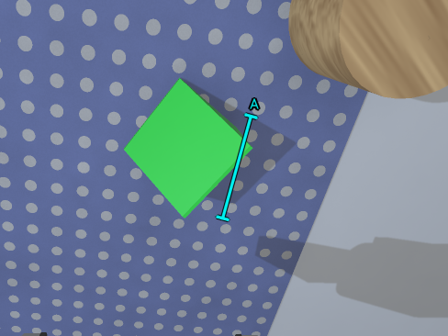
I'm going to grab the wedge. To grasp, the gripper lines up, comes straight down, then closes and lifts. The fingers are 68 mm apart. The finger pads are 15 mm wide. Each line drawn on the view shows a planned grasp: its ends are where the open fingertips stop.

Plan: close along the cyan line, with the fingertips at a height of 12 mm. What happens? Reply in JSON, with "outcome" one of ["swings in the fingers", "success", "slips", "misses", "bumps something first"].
{"outcome": "slips"}
